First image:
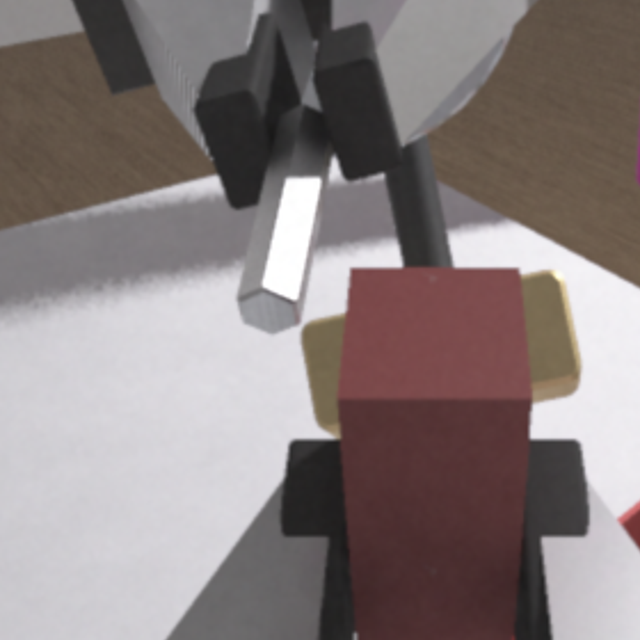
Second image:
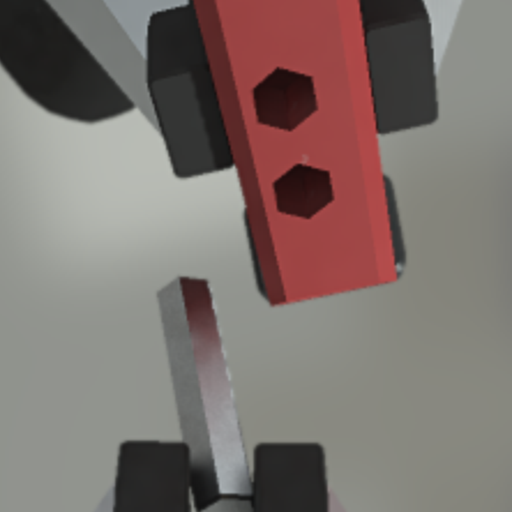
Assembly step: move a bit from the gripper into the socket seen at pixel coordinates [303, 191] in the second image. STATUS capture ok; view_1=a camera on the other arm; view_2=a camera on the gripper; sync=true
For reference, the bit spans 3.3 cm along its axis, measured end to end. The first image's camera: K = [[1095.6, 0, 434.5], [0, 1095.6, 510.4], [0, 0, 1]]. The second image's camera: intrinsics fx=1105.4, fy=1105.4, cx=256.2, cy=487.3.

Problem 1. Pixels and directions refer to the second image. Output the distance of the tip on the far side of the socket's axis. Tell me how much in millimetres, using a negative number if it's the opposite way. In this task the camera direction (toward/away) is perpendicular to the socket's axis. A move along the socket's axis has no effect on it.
12
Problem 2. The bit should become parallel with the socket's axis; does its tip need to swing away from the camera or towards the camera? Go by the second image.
away
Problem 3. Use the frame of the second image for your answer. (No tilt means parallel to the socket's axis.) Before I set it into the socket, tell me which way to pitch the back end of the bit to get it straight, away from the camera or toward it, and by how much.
Toward the camera by 10°
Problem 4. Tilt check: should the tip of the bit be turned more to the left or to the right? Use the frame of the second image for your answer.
right
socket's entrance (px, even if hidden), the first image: (424, 394)
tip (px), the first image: (268, 314)
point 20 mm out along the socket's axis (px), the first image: (425, 296)
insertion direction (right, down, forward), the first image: [0.00, 0.71, -0.71]
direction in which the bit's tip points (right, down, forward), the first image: [-0.07, 0.82, -0.56]
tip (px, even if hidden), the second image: (184, 293)
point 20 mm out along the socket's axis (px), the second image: (321, 296)
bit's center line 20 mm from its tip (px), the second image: (209, 418)
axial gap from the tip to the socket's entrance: 2 mm
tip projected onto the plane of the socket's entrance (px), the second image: (184, 281)
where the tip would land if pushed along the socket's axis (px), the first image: (265, 327)
